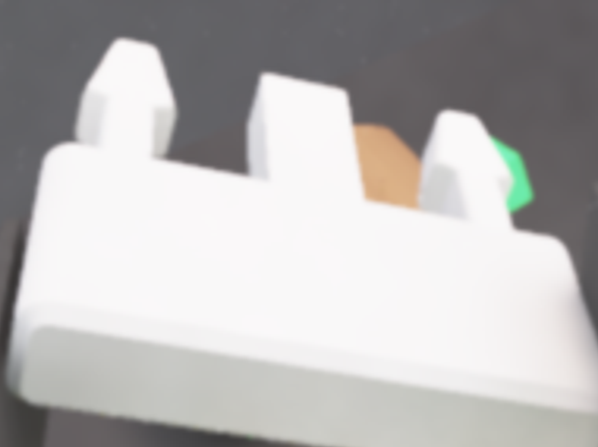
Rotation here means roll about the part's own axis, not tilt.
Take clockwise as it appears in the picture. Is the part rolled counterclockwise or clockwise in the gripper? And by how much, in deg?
17° clockwise
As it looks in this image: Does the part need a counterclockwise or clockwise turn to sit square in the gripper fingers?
Counterclockwise
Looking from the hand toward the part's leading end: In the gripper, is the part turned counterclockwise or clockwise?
Clockwise
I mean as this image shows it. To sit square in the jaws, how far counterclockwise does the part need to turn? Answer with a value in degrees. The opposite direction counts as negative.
17
